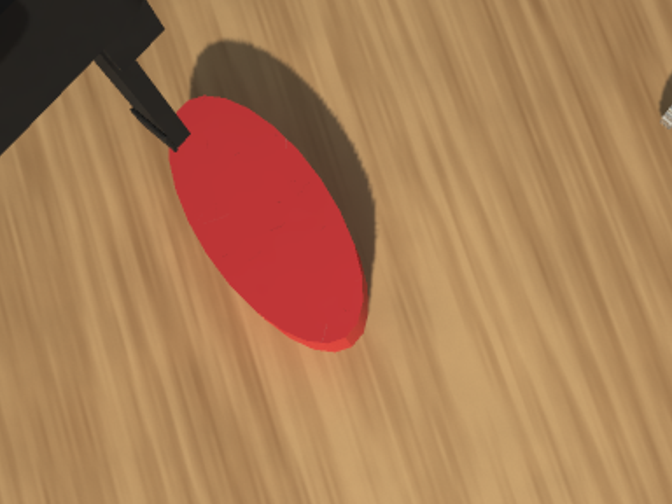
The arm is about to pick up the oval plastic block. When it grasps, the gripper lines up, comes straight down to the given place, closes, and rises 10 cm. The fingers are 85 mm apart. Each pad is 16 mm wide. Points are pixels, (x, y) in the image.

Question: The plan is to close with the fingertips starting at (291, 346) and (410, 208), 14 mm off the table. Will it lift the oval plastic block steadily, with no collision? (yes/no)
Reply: yes
